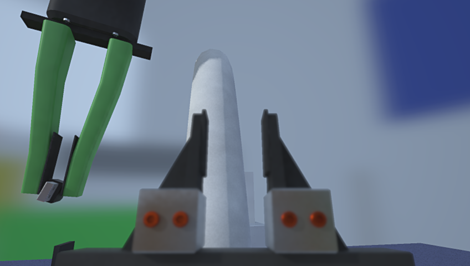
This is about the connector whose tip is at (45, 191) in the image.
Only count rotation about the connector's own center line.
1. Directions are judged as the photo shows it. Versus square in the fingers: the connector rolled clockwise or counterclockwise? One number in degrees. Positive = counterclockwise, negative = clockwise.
-15
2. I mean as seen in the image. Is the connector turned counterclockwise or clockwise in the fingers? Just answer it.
clockwise
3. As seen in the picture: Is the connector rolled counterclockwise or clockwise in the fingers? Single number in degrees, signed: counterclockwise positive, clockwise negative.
-15
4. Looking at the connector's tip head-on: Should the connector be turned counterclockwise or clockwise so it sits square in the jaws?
counterclockwise
